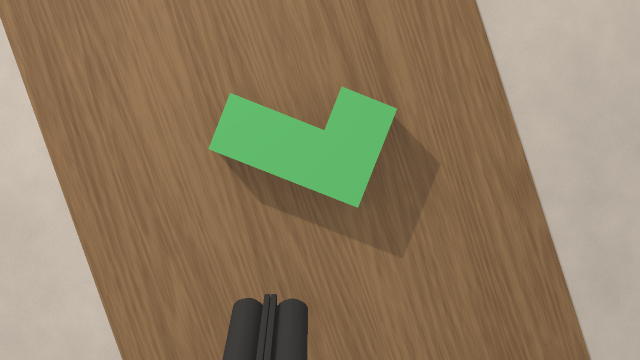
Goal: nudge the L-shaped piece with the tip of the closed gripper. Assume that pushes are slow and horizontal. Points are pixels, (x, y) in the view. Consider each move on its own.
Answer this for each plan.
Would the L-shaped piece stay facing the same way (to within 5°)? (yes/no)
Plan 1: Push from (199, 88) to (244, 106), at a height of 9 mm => yes
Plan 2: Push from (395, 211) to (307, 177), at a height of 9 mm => no
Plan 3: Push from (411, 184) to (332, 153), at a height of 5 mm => yes
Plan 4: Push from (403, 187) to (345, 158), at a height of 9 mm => yes
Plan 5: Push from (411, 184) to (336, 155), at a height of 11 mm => yes
